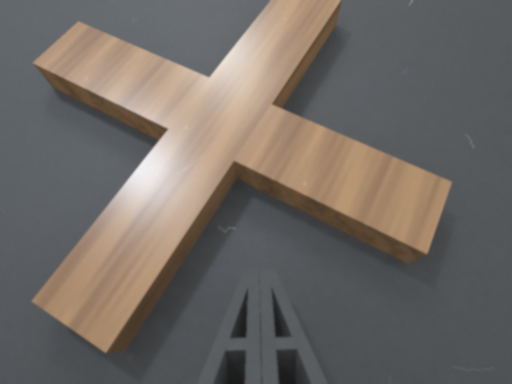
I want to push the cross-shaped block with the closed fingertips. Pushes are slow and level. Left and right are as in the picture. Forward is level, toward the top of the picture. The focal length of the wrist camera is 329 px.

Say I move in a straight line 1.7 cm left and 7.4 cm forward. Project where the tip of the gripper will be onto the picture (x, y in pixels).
(213, 88)

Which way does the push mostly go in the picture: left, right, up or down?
up

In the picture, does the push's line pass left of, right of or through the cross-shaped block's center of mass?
Through it

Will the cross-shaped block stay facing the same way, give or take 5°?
Yes.

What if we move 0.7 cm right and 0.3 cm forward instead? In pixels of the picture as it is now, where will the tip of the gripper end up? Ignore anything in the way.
(284, 276)
